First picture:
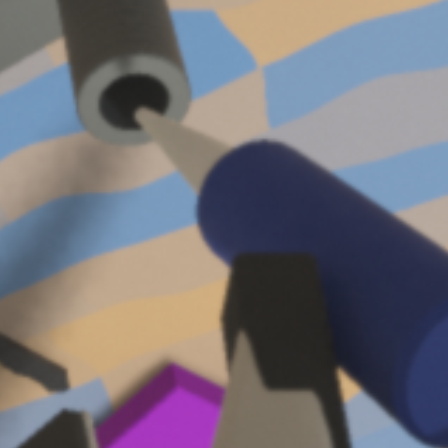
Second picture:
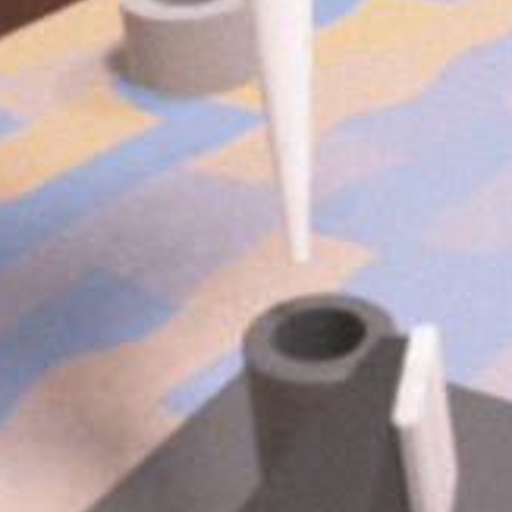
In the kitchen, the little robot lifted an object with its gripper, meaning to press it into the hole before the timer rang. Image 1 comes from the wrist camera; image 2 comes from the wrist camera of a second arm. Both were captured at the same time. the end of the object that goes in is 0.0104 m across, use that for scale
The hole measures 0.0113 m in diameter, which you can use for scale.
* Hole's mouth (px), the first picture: (134, 102)
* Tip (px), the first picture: (142, 114)
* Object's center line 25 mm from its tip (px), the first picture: (200, 159)
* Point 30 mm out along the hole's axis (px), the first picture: (162, 233)
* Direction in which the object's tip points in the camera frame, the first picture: [-0.22, -0.36, 0.91]
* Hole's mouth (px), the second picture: (319, 334)
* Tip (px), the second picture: (298, 260)
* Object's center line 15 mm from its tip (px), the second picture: (287, 130)
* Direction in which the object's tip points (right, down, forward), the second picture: [0.06, 0.99, 0.15]
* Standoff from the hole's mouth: 8 mm
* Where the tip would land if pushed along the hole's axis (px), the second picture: (304, 318)
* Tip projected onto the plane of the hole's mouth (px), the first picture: (134, 82)

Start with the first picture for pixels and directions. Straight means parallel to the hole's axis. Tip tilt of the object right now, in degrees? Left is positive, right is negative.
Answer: +15°

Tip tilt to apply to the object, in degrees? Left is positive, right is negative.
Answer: -15°

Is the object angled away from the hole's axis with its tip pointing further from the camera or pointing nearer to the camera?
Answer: Further

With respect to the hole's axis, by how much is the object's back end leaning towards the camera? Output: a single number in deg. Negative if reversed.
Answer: 21

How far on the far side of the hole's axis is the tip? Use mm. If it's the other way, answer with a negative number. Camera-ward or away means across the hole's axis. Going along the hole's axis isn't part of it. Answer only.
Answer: -4

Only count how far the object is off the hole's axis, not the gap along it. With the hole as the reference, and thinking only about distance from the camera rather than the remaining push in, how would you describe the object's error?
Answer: Closer to the camera than the target
